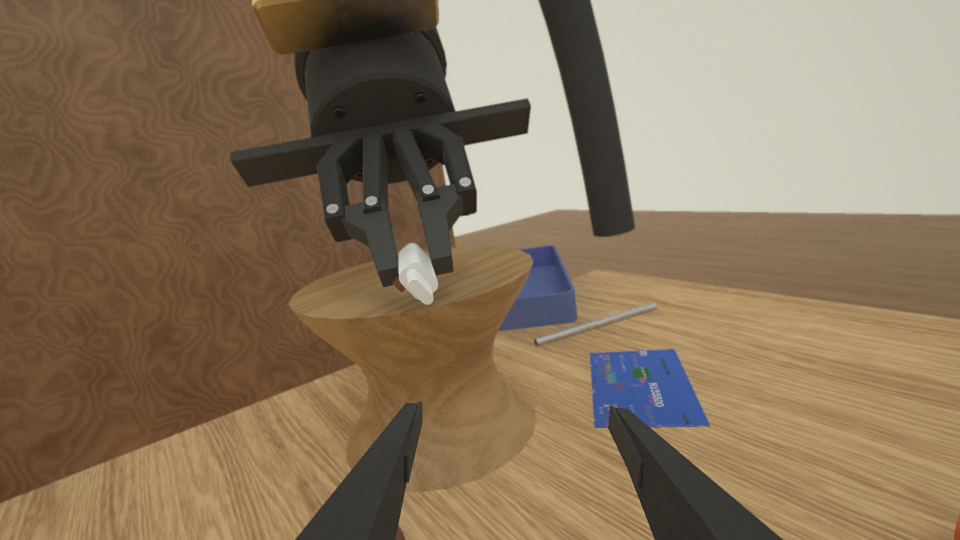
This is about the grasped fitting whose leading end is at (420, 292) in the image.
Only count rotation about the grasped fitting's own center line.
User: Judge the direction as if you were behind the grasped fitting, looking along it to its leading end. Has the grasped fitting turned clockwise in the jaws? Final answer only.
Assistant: Yes
